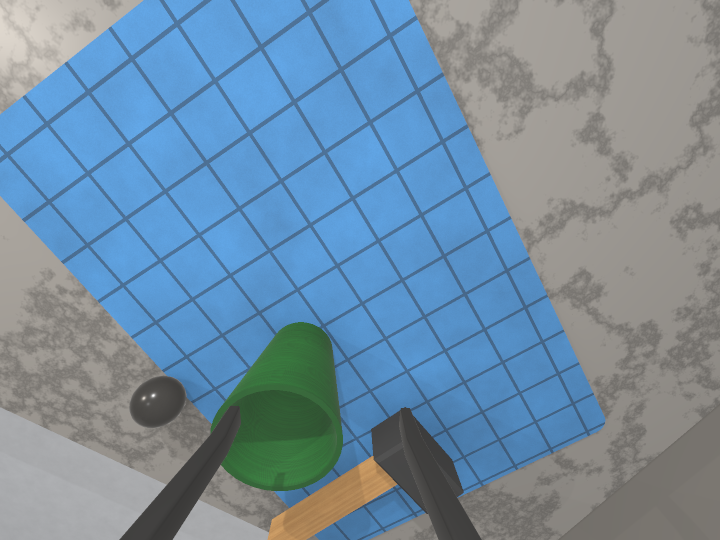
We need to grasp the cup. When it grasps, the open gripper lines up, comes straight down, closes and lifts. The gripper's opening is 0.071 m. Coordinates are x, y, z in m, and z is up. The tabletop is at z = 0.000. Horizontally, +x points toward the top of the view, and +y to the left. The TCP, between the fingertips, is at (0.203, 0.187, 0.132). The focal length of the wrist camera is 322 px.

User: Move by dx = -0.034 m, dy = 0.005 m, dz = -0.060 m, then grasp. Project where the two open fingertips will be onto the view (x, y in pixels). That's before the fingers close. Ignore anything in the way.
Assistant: (267, 393) and (376, 394)

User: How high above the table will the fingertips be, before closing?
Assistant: 0.072 m

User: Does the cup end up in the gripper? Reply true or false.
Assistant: true

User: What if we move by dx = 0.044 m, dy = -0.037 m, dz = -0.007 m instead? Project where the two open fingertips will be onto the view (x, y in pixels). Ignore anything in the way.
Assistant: (322, 316) and (485, 320)

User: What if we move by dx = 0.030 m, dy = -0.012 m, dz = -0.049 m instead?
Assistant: (284, 308) and (410, 311)
